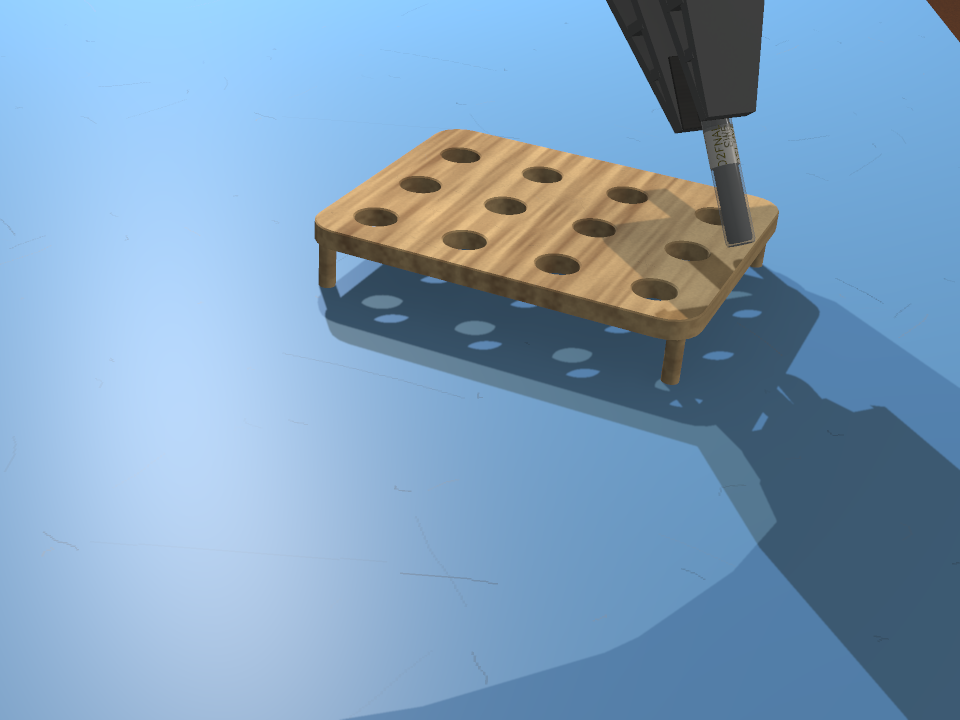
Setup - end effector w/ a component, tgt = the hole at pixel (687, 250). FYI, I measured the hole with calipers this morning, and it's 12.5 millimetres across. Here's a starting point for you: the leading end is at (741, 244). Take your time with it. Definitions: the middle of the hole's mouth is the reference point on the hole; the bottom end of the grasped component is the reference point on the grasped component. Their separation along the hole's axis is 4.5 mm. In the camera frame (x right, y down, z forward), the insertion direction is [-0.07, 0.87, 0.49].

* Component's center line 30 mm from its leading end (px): (720, 140)
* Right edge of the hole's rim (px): (709, 253)
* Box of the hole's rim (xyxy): [665, 241, 709, 260]
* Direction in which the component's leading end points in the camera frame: [0.19, 0.98, -0.03]
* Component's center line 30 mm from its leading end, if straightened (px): (758, 144)
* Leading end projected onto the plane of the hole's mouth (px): (738, 258)
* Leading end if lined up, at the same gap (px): (689, 236)
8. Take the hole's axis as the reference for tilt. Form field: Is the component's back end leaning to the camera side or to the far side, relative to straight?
The back end leans 29° to the far side.
